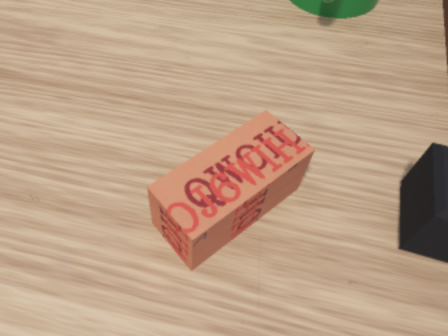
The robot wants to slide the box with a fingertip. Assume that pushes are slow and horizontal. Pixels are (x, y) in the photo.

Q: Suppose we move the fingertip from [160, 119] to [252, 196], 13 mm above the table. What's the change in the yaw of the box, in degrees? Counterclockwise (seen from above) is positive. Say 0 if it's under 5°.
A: -52
